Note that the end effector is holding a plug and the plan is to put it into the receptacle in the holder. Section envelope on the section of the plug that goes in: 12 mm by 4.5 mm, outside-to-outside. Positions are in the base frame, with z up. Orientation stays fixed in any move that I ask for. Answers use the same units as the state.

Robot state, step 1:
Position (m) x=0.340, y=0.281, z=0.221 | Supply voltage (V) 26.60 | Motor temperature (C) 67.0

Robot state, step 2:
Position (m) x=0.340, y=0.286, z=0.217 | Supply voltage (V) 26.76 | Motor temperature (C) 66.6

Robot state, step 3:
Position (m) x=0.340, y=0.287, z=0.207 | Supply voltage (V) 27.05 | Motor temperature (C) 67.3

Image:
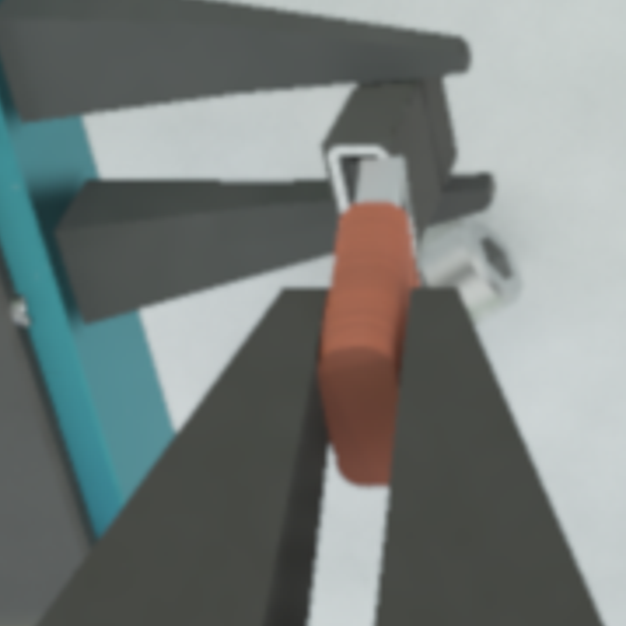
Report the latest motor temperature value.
67.3 C
